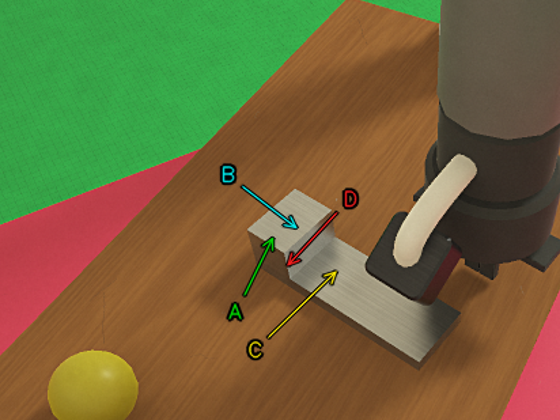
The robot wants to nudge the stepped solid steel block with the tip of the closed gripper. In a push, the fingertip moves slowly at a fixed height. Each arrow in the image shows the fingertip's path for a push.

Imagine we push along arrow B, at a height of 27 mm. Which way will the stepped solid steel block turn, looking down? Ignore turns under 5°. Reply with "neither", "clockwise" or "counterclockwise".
neither
